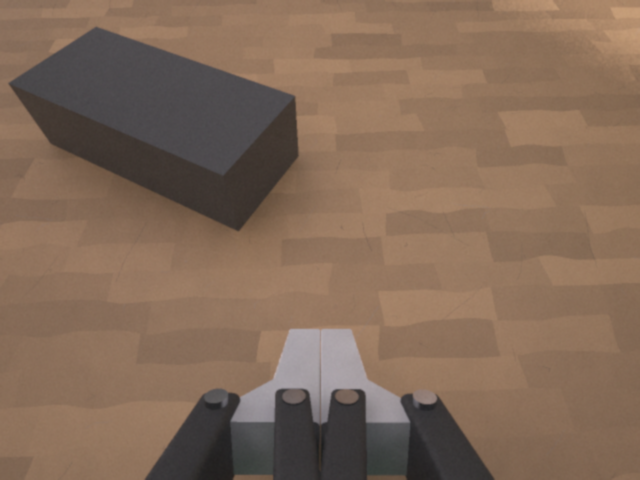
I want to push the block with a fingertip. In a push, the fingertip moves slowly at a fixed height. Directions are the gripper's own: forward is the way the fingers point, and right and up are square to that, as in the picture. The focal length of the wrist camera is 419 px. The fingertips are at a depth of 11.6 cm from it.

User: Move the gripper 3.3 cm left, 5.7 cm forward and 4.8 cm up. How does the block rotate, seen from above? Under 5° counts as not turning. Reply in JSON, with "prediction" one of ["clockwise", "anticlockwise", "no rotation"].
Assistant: {"prediction": "anticlockwise"}

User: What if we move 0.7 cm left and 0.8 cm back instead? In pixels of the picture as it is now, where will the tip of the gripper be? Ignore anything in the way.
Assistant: (291, 365)

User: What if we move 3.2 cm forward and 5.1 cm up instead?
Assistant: (321, 152)
